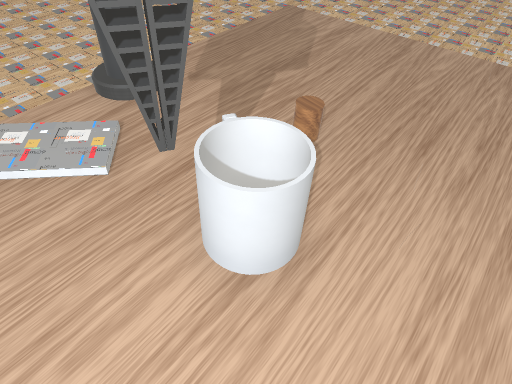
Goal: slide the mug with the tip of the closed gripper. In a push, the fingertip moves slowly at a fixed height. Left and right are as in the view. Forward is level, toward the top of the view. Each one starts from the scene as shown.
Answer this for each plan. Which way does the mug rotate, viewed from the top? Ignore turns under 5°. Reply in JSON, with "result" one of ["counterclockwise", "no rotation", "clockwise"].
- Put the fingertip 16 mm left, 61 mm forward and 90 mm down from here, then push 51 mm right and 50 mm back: {"result": "counterclockwise"}
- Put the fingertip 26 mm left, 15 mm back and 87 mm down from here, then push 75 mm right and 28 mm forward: {"result": "no rotation"}
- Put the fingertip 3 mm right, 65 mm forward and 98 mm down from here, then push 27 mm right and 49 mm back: {"result": "counterclockwise"}
